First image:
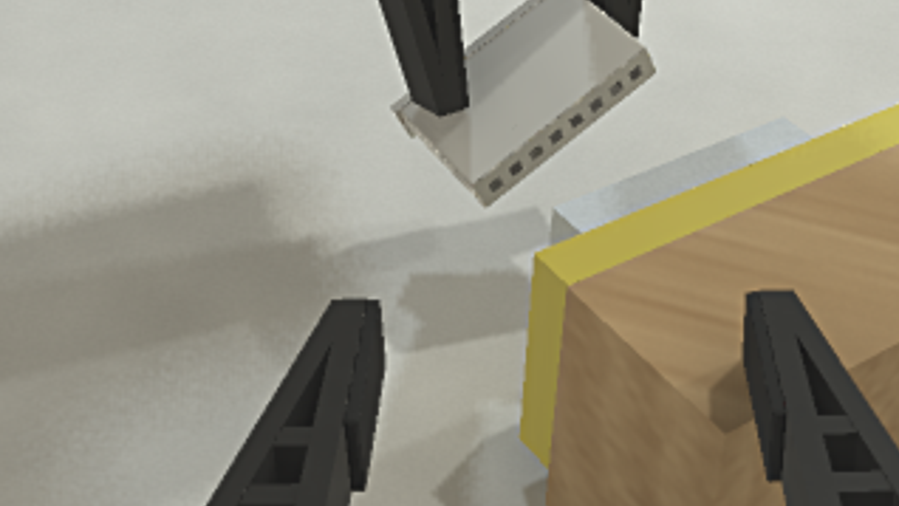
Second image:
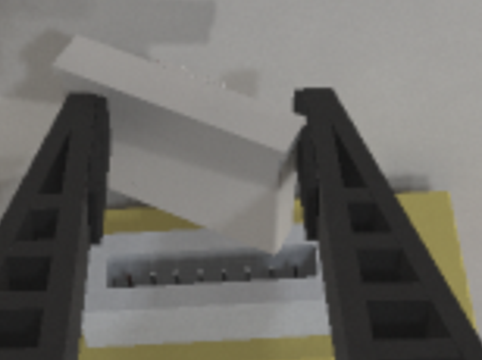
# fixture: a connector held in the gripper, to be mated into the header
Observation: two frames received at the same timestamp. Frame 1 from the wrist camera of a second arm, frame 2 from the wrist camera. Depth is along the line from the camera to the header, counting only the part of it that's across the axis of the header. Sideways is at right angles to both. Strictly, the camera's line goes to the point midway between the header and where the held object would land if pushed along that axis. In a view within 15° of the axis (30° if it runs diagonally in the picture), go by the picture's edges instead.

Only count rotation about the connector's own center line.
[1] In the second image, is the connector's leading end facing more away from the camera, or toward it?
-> Away
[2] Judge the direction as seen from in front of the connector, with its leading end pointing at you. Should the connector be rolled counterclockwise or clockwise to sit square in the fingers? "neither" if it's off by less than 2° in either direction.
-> Clockwise
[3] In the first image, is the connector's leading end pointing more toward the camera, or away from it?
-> Toward
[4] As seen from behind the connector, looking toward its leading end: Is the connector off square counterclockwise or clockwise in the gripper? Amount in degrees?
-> Clockwise, 28°
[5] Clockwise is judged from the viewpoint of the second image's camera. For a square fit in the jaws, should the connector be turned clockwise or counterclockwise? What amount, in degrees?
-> Counterclockwise, 28°
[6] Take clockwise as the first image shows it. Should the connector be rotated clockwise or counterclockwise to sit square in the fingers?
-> Clockwise
